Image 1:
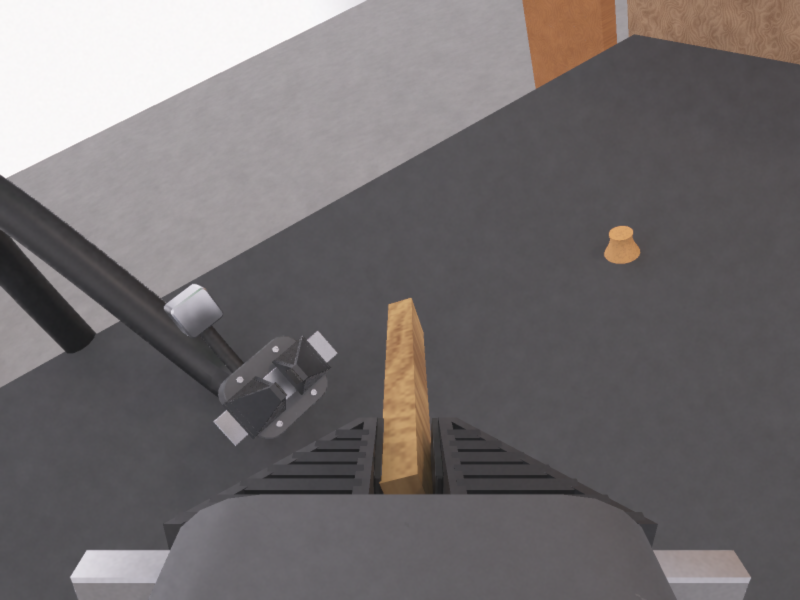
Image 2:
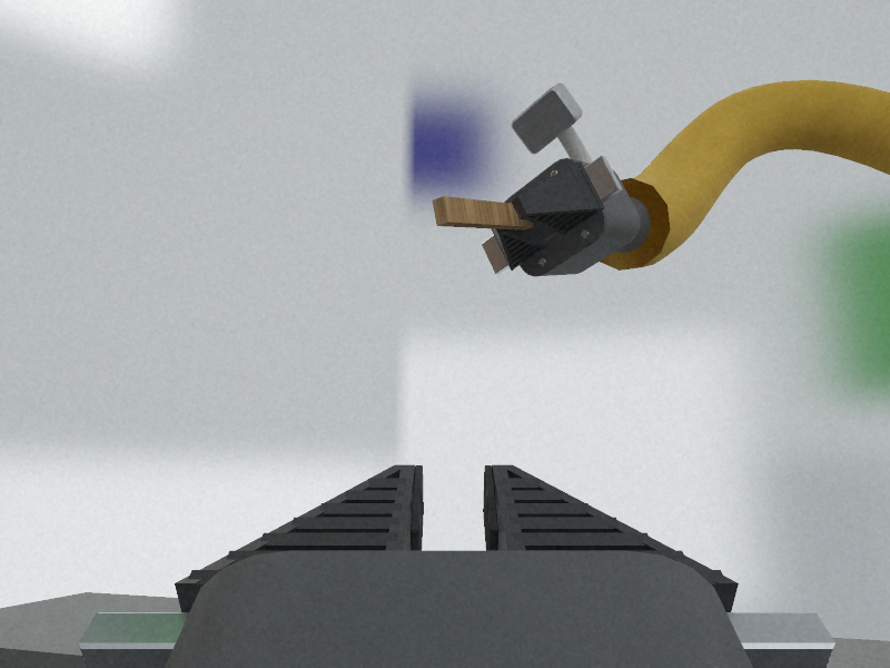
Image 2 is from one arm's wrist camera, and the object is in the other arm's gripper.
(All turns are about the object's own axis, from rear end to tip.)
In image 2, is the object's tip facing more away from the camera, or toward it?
Toward
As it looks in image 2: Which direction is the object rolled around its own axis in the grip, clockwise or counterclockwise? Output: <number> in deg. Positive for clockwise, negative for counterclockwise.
18
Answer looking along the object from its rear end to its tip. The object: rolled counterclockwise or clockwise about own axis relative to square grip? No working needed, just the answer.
Counterclockwise
